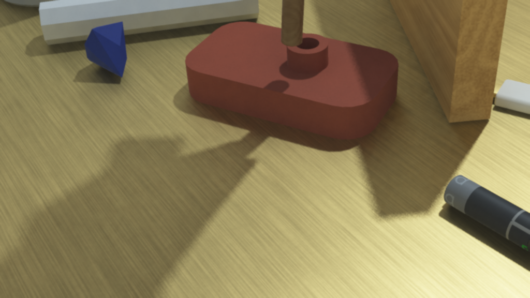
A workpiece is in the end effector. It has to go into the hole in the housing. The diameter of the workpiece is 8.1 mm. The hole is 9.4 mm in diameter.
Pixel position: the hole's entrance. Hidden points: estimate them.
x=307, y=43

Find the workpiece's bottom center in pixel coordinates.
x=291, y=41

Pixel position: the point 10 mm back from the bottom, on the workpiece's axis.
x=292, y=17

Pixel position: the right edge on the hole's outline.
x=319, y=42

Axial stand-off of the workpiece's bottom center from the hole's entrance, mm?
6 mm

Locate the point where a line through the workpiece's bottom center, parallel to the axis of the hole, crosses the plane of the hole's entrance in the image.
x=292, y=55

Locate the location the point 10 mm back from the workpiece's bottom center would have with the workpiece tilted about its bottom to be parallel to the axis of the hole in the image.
x=290, y=18

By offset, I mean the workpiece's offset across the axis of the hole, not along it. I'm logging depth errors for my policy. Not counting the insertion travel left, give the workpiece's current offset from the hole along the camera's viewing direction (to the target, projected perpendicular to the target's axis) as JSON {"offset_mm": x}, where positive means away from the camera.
{"offset_mm": -9}

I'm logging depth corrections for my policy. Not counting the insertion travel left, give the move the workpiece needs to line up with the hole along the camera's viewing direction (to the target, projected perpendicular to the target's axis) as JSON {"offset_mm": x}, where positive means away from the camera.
{"offset_mm": 9}

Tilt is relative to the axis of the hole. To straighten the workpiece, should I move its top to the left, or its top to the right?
Top to the left

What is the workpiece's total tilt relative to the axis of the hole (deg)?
5
